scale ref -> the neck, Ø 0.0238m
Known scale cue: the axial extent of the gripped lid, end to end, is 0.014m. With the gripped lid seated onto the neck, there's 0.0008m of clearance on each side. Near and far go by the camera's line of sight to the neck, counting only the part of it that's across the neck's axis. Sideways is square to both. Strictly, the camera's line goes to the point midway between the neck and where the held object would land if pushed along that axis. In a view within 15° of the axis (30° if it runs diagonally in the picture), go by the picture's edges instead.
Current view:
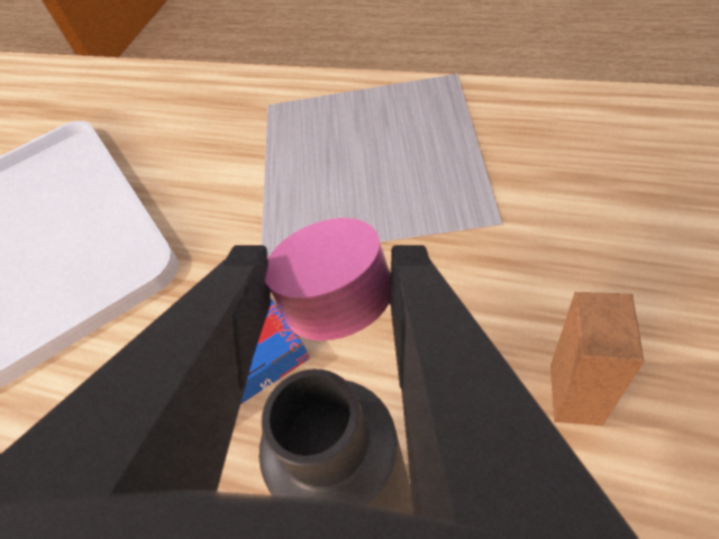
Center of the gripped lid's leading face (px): (339, 298)
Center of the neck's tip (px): (309, 414)
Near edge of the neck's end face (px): (326, 458)
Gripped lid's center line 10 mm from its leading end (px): (326, 268)
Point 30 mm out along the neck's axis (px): (275, 357)
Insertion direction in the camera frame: [0.14, 0.58, 0.80]
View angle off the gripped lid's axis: 50°
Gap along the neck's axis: 8.9 mm
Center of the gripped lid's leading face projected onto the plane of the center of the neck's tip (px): (344, 316)
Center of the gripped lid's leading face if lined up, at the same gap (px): (300, 399)
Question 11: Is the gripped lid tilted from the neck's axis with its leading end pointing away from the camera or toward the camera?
Toward
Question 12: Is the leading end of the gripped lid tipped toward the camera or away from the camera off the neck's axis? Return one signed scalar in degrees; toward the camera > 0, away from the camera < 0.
16
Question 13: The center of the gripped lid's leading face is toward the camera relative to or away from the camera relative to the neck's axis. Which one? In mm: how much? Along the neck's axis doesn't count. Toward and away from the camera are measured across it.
Away, 20.9 mm
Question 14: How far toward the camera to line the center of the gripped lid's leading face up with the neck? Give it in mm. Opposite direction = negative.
20.9
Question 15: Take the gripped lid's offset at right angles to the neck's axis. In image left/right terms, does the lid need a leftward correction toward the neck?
Yes
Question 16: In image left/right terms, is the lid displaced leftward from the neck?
No
